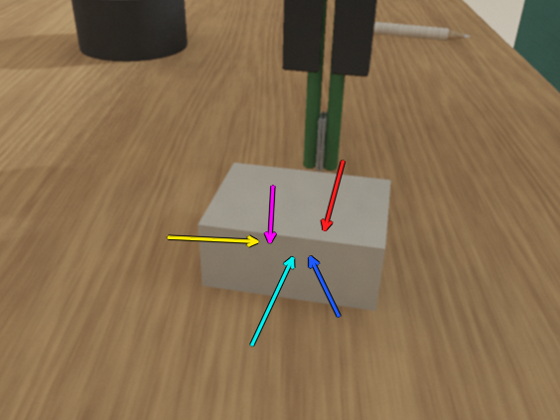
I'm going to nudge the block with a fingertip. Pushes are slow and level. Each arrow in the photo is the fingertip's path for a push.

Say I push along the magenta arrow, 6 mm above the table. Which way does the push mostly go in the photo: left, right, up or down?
down

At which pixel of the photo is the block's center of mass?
(299, 231)

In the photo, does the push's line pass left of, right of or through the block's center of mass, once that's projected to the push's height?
Left of it

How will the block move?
It slides, and turns counterclockwise by about 20° (seen from above).
